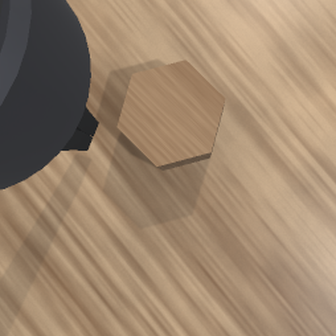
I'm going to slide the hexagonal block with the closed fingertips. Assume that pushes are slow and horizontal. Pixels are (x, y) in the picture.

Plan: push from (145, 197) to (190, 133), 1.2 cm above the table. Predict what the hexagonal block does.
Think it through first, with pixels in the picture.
In the picture, it goes mostly up.
The center of mass is at (173, 118).
The push's line passes right of the center of mass.
Pushing up, right of the center of mass, turns it counterclockwise.
Answer: It slides, and turns counterclockwise by about 30° (seen from above).
